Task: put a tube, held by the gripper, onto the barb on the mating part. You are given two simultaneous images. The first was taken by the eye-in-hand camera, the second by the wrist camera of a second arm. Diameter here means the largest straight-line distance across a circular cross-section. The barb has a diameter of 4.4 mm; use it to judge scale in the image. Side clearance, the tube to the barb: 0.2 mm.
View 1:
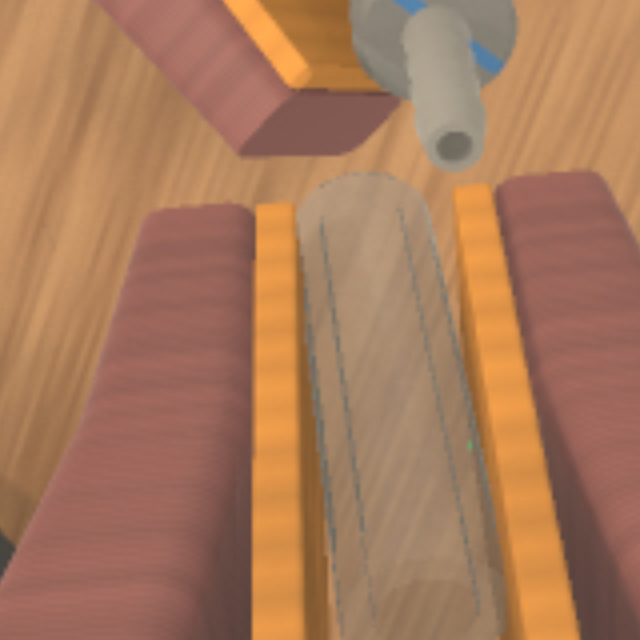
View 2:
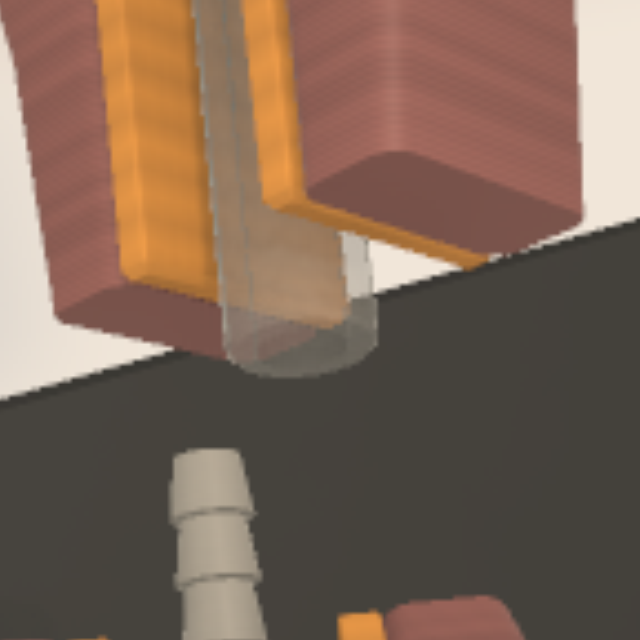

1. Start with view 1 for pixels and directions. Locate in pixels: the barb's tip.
x=454, y=147
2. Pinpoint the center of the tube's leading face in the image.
x=361, y=223
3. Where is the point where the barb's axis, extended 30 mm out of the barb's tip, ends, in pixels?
x=516, y=507
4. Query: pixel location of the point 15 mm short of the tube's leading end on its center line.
x=392, y=407
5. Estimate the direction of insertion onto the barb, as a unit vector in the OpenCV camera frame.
[-0.06, -0.56, 0.83]
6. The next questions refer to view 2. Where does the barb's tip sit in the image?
x=206, y=458
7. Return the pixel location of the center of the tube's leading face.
x=302, y=349
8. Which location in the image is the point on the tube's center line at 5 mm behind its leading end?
x=293, y=259
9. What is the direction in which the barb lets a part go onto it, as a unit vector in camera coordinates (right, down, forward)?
[0.10, 0.98, -0.18]
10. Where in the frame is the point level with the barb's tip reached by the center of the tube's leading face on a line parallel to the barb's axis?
x=311, y=432
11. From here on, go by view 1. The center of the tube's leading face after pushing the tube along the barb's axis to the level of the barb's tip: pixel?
x=358, y=181
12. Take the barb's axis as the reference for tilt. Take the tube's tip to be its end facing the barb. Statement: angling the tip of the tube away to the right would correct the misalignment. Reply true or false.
true
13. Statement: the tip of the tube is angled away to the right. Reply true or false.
false
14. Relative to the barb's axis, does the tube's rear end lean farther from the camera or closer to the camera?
Farther
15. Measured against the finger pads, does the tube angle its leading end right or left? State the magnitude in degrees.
3 degrees left
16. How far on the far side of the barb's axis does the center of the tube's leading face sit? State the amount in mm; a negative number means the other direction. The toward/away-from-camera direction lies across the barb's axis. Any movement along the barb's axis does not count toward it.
2
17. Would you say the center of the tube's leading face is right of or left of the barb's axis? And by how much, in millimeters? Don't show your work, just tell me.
6 mm left
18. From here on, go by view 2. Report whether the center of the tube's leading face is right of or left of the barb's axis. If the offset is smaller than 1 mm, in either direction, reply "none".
Right
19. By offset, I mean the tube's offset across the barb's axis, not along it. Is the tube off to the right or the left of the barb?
It's off to the right.
